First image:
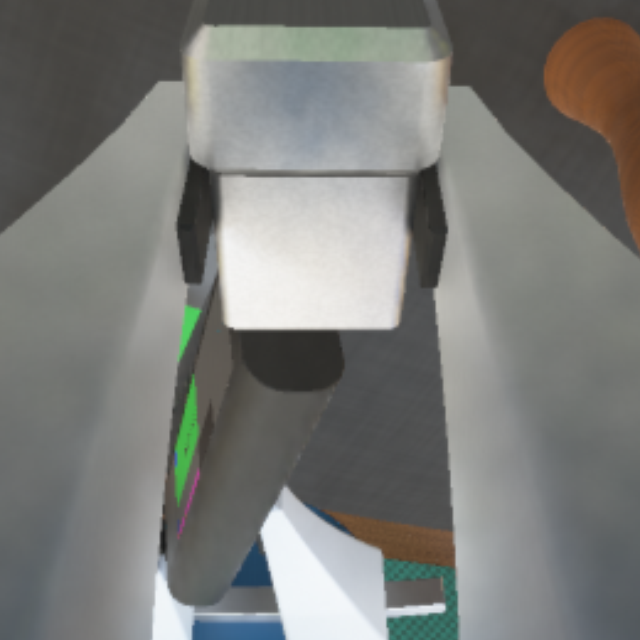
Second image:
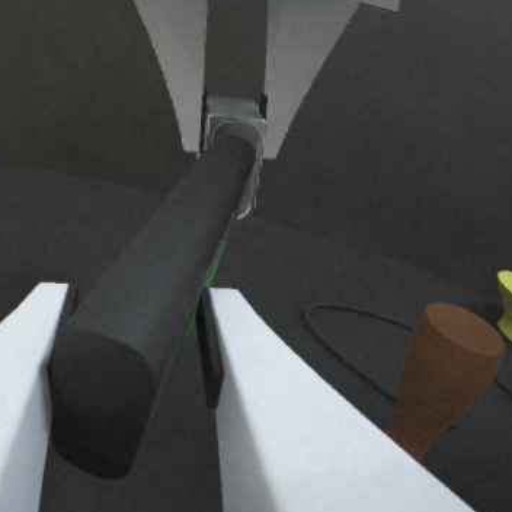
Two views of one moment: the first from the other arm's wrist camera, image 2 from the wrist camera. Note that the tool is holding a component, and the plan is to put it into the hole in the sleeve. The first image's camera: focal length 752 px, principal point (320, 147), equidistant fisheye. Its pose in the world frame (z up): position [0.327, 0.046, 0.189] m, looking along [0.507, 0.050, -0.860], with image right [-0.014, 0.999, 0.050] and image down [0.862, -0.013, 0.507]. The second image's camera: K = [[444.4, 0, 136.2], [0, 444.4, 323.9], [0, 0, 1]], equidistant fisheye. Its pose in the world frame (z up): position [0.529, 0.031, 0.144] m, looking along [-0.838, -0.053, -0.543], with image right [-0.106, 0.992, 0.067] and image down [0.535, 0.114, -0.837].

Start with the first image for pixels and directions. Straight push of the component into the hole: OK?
Not yet. Swing the component's back end 14° right and 2° towards the camera, pivoting on its tip. Roll it 8° counterclockwise, as seen from its back end. Shift the component 3.6 mm right. Then guide it straight in.

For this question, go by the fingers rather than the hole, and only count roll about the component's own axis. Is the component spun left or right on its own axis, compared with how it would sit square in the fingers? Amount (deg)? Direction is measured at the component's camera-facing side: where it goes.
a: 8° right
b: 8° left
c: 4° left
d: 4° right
a

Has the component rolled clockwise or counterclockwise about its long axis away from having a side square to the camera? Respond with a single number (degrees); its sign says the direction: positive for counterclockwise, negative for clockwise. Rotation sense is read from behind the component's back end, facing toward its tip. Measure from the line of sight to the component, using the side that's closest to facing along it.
-21
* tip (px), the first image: (283, 290)
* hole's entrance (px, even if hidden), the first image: (310, 213)
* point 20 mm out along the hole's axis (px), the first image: (309, 319)
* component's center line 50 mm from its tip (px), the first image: (223, 459)
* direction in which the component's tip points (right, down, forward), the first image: [0.26, -0.77, -0.59]
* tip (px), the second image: (224, 185)
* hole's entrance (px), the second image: (232, 172)
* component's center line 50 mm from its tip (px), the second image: (180, 264)
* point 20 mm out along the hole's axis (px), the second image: (237, 192)
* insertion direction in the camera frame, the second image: [0.11, -0.61, 0.79]
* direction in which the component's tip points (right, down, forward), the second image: [0.35, -0.59, 0.72]
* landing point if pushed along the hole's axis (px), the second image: (221, 171)
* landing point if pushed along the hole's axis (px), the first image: (281, 212)
